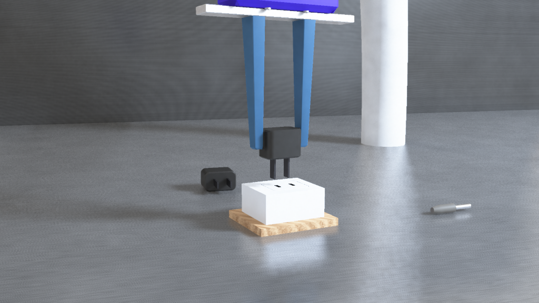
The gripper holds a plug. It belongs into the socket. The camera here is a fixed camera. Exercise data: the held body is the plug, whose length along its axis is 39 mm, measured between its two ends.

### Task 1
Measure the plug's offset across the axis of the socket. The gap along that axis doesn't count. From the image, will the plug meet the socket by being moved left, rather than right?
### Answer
No
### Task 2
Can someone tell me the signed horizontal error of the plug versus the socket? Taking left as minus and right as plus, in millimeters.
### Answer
-4.2 mm
